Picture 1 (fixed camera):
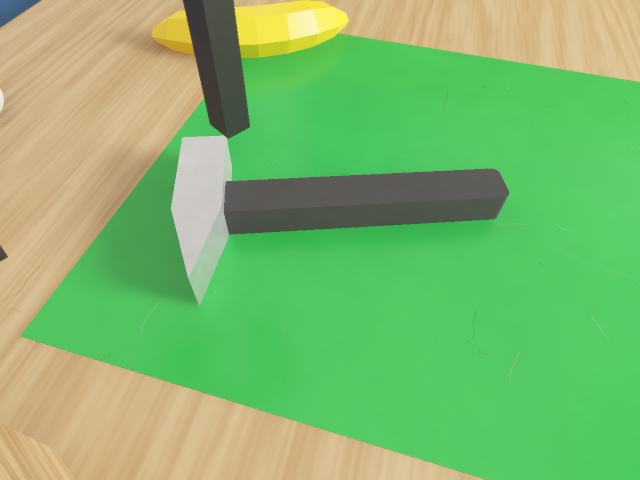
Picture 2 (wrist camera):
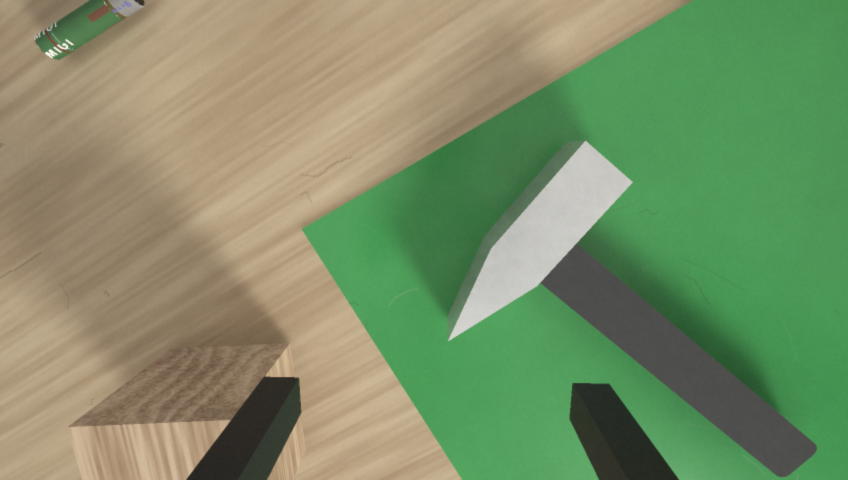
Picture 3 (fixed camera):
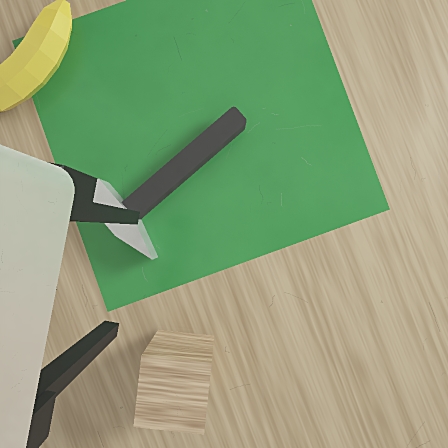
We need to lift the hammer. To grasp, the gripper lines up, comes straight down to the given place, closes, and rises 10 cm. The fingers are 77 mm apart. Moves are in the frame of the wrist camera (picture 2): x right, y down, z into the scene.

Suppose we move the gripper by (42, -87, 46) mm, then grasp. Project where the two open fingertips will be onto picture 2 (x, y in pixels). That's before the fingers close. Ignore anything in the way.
(439, 133) and (635, 134)

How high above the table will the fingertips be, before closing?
13 mm

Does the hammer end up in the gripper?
No

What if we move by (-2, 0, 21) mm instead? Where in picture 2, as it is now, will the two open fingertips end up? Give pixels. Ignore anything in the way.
(313, 369) and (540, 374)

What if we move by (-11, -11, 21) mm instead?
(287, 338) and (515, 342)

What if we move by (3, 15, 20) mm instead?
(329, 414) and (558, 419)

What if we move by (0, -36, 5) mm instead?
(306, 267) and (563, 270)

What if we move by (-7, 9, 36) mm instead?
(311, 381) and (518, 386)

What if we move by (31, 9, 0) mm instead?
(407, 421) and (676, 428)
